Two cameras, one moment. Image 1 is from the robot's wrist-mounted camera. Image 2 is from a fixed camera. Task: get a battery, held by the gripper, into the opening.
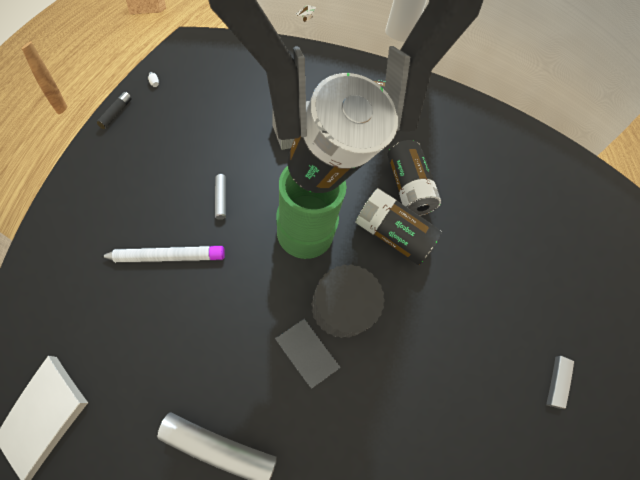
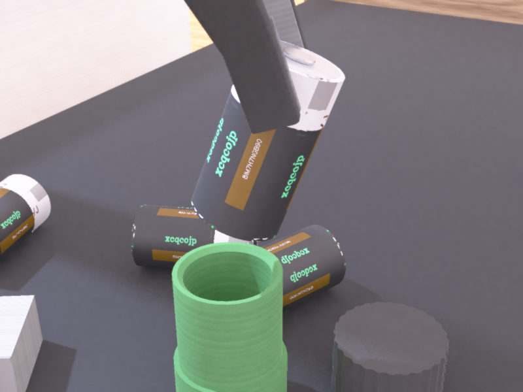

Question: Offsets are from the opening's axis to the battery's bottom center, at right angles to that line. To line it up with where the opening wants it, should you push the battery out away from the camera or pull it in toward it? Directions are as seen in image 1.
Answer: Push out
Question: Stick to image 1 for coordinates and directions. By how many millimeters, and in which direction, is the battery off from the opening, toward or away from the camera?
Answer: 3.3 mm toward the camera
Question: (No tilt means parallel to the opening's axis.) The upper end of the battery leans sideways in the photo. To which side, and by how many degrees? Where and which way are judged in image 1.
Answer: Right, 10°
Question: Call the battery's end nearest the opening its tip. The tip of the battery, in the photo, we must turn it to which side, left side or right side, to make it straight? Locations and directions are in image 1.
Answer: right
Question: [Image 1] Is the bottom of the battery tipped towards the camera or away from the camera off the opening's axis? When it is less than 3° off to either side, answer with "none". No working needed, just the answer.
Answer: away
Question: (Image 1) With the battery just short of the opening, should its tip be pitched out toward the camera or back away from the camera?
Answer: Out toward the camera
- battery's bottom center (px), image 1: (317, 163)
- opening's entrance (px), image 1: (312, 183)
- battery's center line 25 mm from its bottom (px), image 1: (330, 146)
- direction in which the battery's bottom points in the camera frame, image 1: [-0.23, 0.08, 0.97]
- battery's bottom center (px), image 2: (234, 215)
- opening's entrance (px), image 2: (227, 271)
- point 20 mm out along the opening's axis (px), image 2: (225, 224)
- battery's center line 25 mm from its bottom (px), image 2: (259, 154)
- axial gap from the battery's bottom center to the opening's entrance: 24.2 mm
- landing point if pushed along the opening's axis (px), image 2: (236, 271)
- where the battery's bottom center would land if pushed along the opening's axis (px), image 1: (313, 188)
